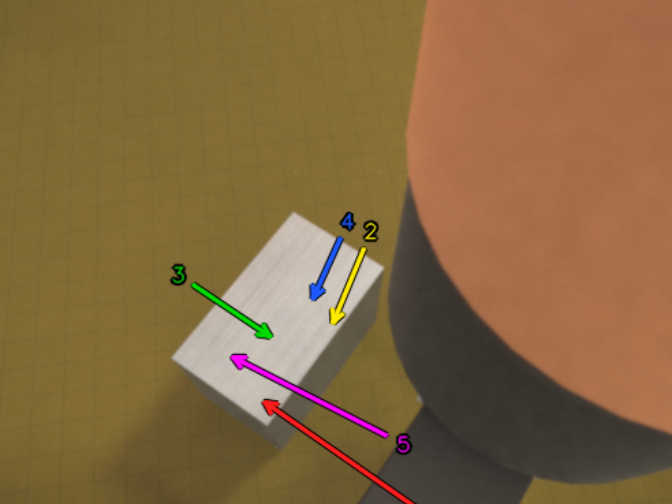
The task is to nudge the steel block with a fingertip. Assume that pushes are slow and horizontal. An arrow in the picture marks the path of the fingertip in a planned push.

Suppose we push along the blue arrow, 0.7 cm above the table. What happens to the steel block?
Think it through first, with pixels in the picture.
The push goes from (340, 238) to (313, 297).
In the picture, it goes mostly down.
The center of mass is at (287, 336). Projected to the push's height, it's at (291, 351).
The push's line passes through the center of mass.
Pushing down, through the center of mass, slides it with almost no turn.
Answer: It slides along with almost no turn.
